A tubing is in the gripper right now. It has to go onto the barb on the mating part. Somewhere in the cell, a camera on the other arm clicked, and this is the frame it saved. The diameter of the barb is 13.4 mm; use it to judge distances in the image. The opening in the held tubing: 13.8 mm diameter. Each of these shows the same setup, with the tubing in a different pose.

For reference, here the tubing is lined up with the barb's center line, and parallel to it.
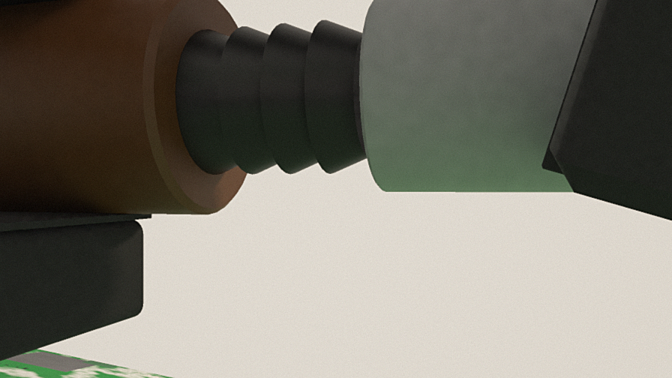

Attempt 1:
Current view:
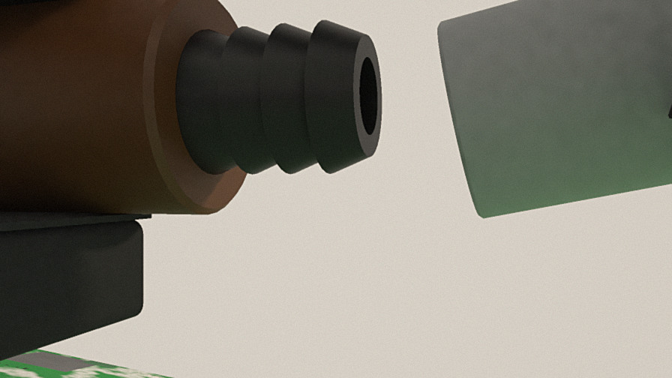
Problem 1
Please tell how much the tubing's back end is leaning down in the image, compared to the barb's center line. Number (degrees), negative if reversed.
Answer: -11
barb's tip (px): (369, 96)
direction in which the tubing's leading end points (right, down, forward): [-0.94, 0.20, 0.27]

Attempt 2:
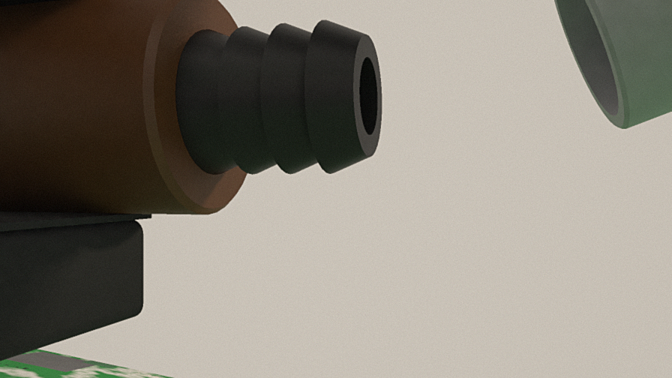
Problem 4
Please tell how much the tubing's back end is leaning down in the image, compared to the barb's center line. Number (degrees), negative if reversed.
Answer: -21
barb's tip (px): (369, 96)
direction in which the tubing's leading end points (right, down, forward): [-0.89, 0.36, 0.26]

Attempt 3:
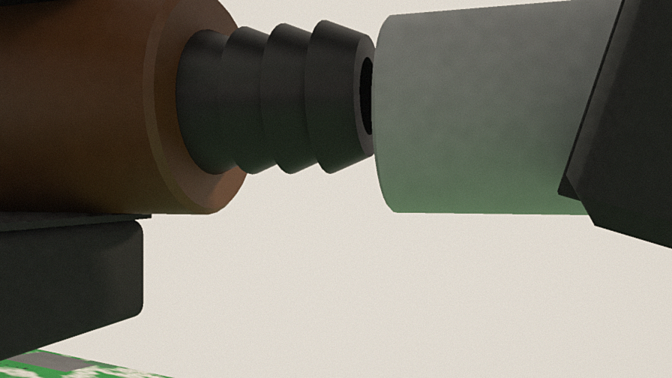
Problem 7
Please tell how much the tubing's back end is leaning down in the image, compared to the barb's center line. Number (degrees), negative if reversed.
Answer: 0
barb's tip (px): (369, 96)
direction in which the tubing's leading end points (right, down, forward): [-0.96, 0.00, 0.29]

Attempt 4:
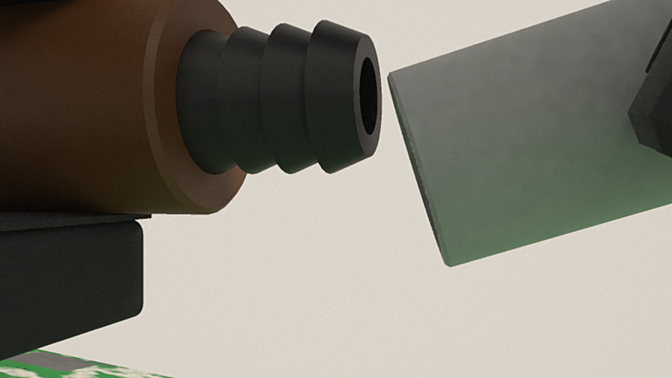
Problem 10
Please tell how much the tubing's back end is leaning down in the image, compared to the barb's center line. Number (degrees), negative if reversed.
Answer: -16
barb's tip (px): (369, 96)
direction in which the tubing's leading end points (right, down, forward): [-0.95, 0.29, 0.10]

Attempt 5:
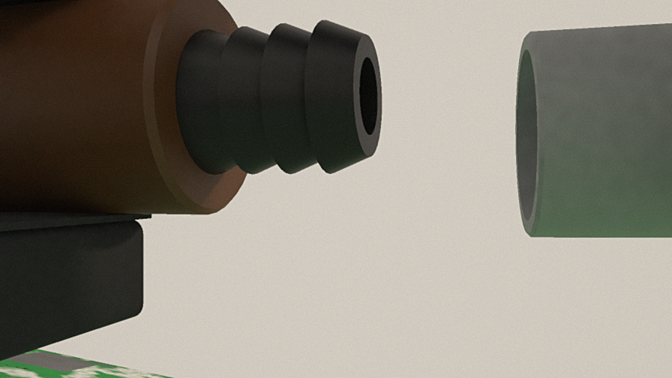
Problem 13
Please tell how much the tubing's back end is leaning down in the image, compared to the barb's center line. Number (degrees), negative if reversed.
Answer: 0
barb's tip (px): (369, 96)
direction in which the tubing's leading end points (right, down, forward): [-0.98, 0.01, 0.19]

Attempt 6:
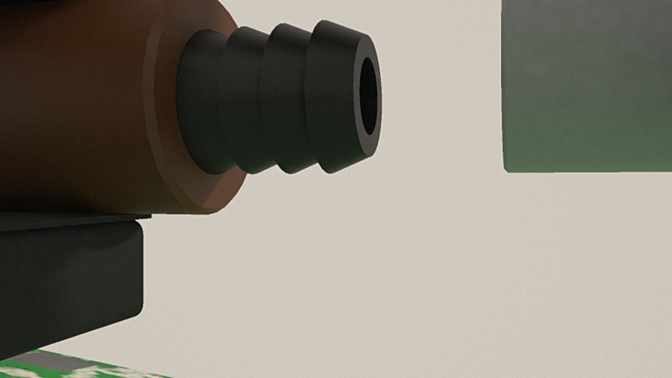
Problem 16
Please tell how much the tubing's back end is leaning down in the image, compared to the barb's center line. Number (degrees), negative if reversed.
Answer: 0
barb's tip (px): (369, 96)
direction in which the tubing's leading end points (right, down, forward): [-0.96, 0.00, 0.29]

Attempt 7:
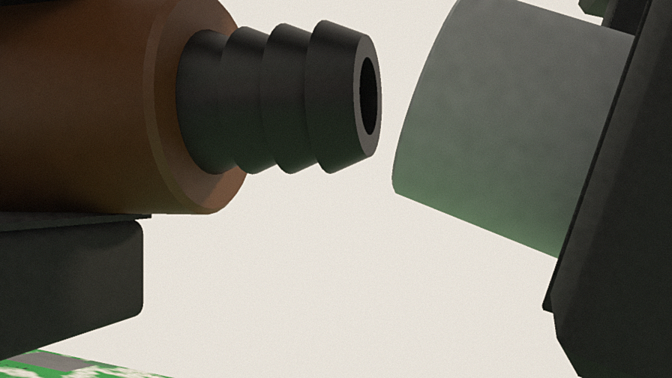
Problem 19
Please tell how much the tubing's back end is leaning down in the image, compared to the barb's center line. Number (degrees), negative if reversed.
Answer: 22
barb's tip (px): (369, 96)
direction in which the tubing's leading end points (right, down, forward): [-0.90, -0.37, 0.25]
